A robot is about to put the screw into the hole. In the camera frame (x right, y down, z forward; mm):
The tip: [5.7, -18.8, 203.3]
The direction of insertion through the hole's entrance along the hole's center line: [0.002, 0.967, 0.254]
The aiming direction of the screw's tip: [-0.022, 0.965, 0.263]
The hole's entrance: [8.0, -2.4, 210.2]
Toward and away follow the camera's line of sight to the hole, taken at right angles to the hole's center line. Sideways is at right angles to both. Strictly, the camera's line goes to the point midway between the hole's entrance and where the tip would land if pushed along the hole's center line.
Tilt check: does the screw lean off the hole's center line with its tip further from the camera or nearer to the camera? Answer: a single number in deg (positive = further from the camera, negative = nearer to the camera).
0

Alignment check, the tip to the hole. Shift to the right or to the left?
right

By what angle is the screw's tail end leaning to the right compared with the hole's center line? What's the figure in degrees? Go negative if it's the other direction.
1
